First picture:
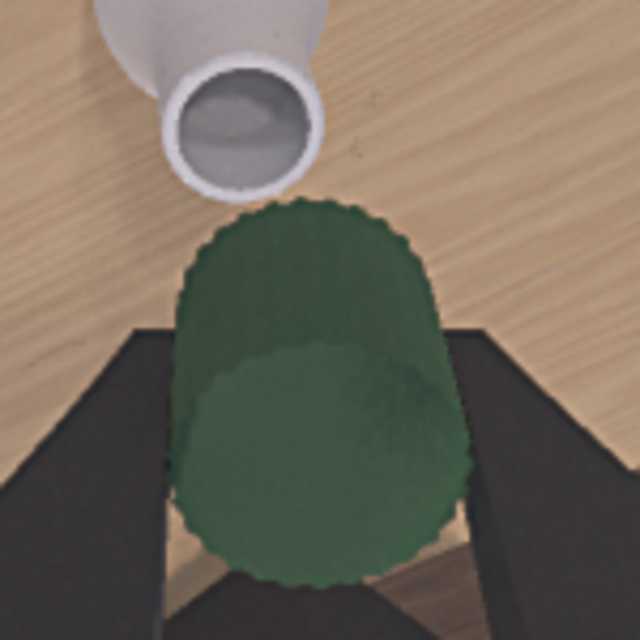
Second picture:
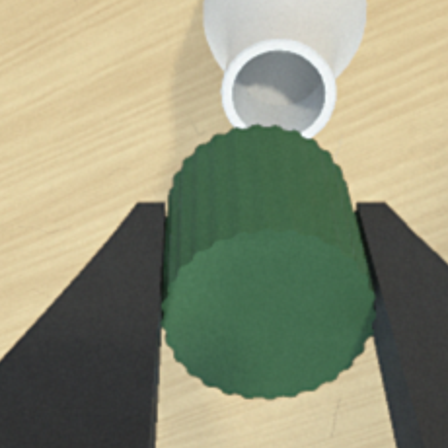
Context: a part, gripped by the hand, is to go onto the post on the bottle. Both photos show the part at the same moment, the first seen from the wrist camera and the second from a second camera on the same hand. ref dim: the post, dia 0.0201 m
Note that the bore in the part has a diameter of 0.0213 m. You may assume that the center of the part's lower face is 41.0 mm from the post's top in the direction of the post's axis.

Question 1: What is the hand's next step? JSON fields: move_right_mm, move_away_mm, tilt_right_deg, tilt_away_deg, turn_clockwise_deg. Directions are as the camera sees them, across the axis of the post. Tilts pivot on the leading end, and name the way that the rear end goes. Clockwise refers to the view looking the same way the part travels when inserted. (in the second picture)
{"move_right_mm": 1.7, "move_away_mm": -0.3, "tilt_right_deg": -5, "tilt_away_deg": -3, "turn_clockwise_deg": 0}
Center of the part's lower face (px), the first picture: [304, 314]
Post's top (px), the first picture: [243, 131]
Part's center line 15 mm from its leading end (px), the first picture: [312, 399]
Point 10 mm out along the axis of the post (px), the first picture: [252, 169]
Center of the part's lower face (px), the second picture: [258, 205]
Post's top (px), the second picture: [278, 95]
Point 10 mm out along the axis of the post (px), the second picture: [276, 117]
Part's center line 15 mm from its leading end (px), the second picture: [263, 267]
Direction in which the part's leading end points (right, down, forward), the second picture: [0.00, -0.55, 0.84]
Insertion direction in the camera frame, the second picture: [0.09, -0.50, 0.86]
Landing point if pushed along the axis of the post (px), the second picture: [268, 96]
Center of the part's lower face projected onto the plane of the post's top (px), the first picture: [258, 128]
